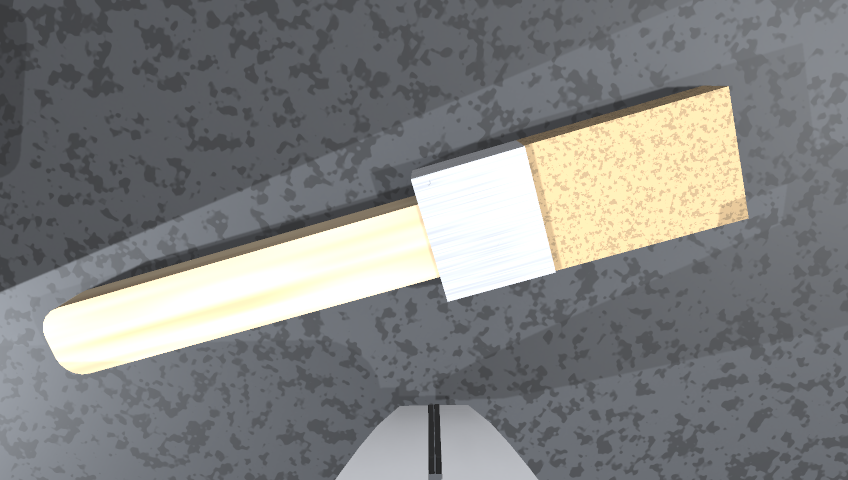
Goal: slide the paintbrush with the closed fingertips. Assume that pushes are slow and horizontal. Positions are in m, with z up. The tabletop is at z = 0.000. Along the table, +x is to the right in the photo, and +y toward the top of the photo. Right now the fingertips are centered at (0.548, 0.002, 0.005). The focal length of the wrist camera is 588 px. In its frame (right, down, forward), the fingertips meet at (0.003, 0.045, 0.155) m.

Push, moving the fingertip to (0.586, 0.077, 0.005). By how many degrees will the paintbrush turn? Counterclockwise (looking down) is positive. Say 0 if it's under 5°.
19
